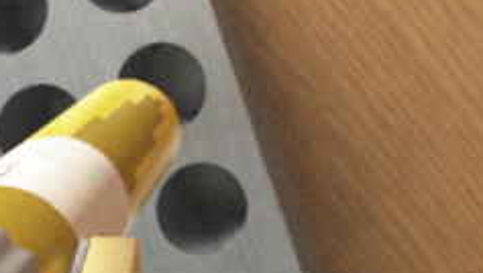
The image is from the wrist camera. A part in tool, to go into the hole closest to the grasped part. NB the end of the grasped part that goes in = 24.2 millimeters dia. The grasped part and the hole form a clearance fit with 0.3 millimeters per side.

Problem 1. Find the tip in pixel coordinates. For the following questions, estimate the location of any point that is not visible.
(127, 132)

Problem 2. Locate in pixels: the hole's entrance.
(161, 87)

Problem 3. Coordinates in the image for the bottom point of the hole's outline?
(160, 133)

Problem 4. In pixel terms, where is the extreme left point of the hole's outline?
(116, 87)

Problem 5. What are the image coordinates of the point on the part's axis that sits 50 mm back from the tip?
(67, 196)

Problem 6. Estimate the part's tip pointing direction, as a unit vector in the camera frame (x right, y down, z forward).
[0.00, -0.01, 1.00]

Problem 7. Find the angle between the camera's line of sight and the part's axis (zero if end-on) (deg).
17°

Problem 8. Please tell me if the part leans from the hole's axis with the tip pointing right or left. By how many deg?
0°

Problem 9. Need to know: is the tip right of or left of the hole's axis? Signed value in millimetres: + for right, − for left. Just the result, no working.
0

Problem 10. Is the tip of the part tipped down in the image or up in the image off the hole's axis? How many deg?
up, 5°

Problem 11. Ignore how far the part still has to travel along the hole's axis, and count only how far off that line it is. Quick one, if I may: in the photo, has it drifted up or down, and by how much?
Down, 6 mm
